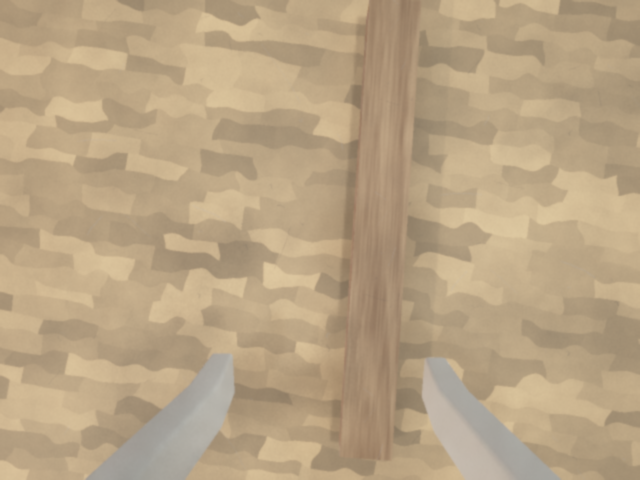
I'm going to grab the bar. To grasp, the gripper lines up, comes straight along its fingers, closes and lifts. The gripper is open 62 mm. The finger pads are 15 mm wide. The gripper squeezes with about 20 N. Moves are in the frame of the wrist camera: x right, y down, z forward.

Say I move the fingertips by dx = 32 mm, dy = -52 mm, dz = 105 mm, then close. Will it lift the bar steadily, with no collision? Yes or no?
Yes
